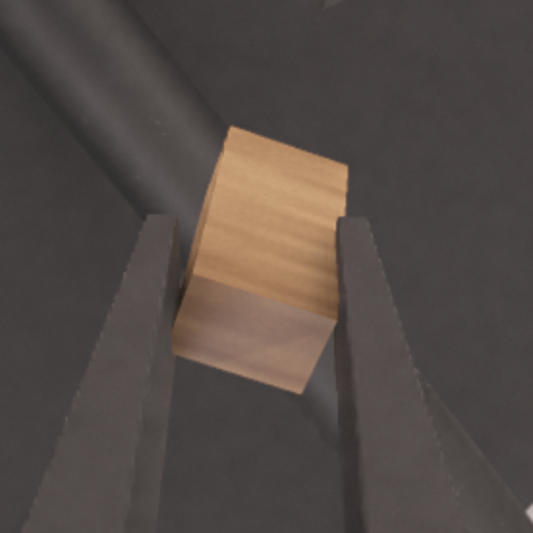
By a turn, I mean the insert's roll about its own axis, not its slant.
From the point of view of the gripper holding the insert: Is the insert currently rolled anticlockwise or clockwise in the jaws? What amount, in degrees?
18° clockwise
